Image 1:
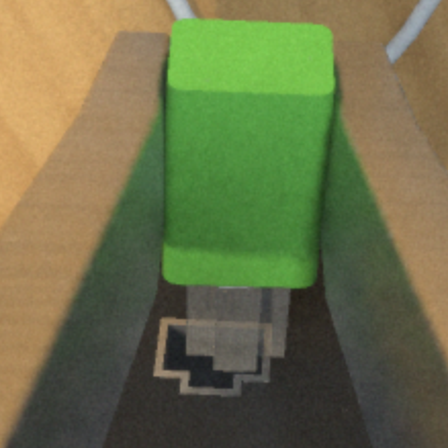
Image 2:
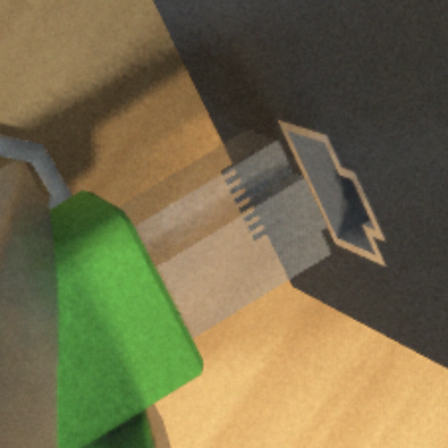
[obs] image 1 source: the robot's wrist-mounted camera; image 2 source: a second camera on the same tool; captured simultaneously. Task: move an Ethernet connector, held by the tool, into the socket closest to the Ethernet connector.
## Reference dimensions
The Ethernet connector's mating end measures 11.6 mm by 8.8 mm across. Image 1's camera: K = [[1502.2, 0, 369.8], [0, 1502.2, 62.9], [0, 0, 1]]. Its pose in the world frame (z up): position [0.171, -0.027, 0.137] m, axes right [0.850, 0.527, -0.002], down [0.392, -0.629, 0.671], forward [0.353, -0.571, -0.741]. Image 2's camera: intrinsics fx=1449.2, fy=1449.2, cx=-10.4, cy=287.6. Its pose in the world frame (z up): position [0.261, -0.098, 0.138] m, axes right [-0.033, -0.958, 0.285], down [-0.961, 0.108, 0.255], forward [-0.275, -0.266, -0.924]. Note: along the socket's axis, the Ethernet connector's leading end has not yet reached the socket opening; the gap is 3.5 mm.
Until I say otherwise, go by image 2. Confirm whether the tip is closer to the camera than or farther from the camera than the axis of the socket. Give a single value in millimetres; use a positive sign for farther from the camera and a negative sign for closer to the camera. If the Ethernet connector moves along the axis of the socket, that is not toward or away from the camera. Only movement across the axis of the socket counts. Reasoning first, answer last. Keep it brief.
Image 2: tip at (290, 190), socket at (331, 192)
Image 1: tip at (235, 335), socket at (214, 349)
Let g be the gap along the axis, d the offset away from image 2's camera, and s the offset downward in image 2
s ≈ -2.1 mm
In image 2 it looks 2.8 mm out along the axis: 0.94 g + 0.33 d = 2.8
In image 1 it looks 1.6 mm out along the axis: 0.6 g + 0.74 d - 0.29 s = 1.6
Solving: g = 3.5 mm, d = -1.5 mm
=> -1.5
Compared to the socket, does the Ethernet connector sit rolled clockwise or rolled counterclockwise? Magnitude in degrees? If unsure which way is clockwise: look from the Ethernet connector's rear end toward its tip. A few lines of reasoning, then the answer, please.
Across its tip, its midline runs from (263, 133) to (316, 244)
Matched to the socket, that would run from (265, 134) to (314, 244)
So it's rolled about 3° counterclockwise
=> counterclockwise, 3°
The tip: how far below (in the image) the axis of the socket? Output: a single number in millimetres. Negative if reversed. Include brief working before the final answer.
Tip at (290, 190), socket at (331, 192)
Gap along the axis ≈ 3.5 mm
Pushed straight in, it lands at (322, 168)
Its miss has a component of 24.1 px up in the image
Scale that way ≈ 11.26 px/mm
Offset = 24.1 / 11.26 = 2.1 mm
=> -2.1
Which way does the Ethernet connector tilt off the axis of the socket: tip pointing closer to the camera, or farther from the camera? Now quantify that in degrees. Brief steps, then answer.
Tip at (290, 190)
20 mm back along its center line: (98, 306)
If it were straight, that would be at (102, 312)
The difference has a component of 1.0 px farther from the camera
At about 1.91 px/mm, that's 1.0 / 1.91 = 0.5 mm
Its rear end leans asin(0.5 / 20) = 1° that way, so its tip points closer to the camera
=> closer, 1°
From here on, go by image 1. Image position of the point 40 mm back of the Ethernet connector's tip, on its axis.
(250, 85)
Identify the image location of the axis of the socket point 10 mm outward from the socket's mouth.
(214, 297)
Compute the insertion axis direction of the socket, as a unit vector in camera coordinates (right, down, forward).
[-0.08, 0.74, 0.67]
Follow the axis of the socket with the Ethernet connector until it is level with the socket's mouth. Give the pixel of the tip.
(235, 353)
